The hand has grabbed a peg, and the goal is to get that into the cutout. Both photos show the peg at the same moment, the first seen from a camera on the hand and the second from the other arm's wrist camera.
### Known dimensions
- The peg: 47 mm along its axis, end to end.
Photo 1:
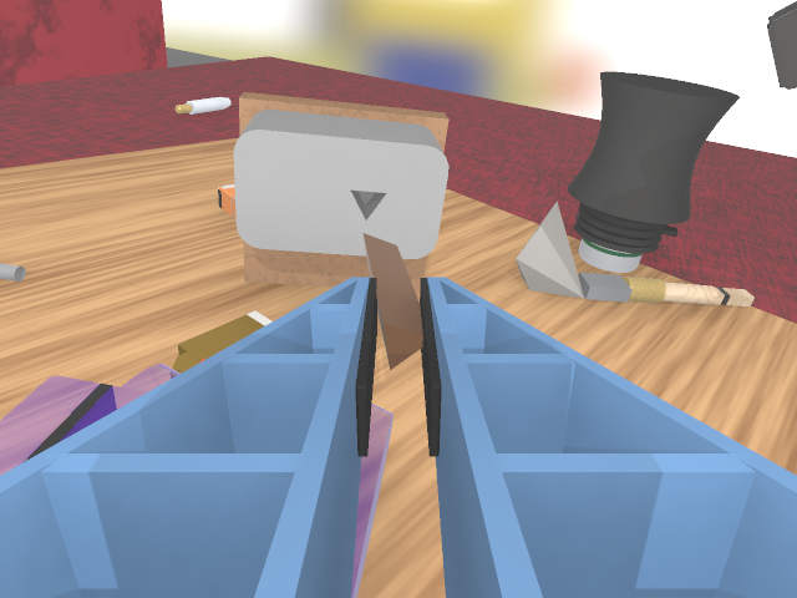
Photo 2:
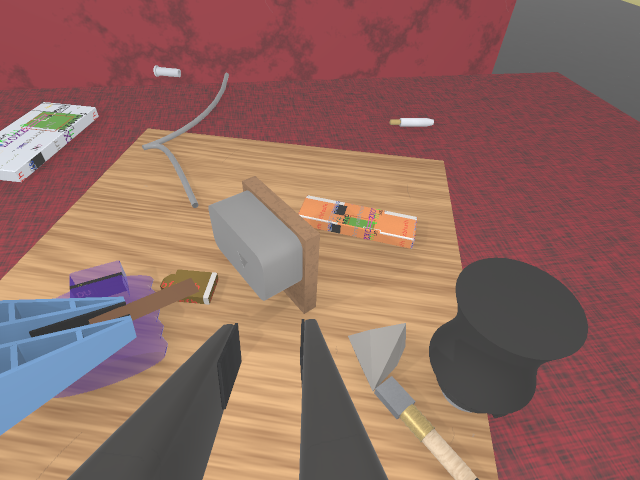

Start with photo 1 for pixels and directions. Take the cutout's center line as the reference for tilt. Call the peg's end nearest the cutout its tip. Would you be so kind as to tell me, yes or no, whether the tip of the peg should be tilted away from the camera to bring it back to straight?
No

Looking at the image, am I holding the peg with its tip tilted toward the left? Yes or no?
Yes

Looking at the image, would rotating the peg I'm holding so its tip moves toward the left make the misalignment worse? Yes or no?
Yes

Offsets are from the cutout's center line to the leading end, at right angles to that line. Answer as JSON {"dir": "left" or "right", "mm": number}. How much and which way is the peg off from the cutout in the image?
{"dir": "right", "mm": 1.0}

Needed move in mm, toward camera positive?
1.1 mm

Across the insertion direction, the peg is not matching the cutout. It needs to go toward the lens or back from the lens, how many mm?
Toward the lens, 1.1 mm.

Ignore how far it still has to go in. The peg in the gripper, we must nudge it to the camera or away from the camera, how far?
To the camera, 1.1 mm.

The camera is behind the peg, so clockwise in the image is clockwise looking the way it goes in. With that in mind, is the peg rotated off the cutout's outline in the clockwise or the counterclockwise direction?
It's rotated off in the clockwise direction.
